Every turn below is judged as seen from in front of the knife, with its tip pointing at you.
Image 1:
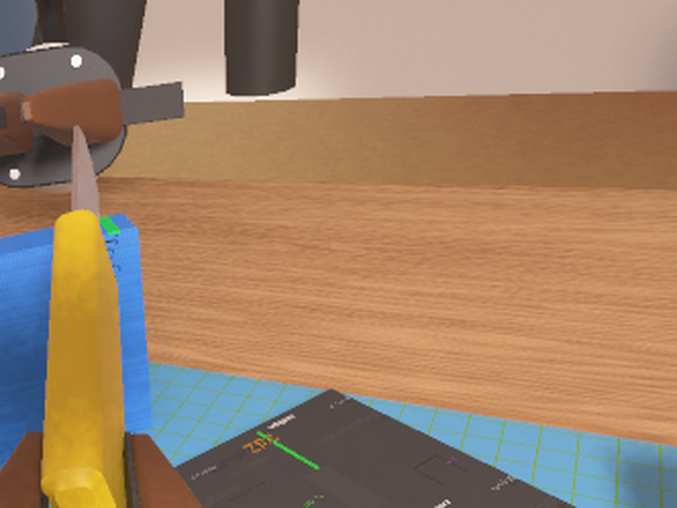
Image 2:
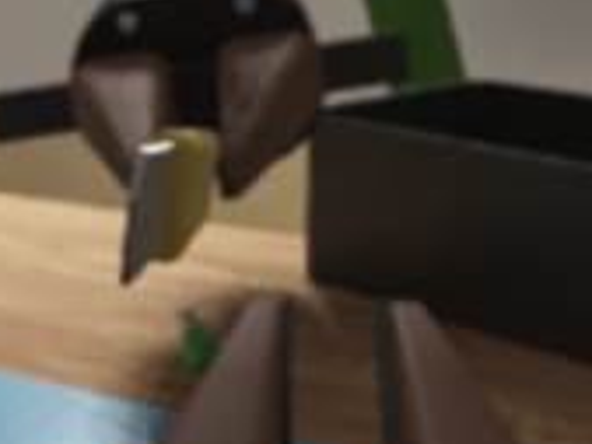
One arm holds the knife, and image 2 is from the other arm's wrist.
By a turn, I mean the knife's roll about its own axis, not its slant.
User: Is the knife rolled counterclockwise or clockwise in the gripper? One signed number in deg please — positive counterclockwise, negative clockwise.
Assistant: -19
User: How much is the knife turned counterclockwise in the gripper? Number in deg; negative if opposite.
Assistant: -19
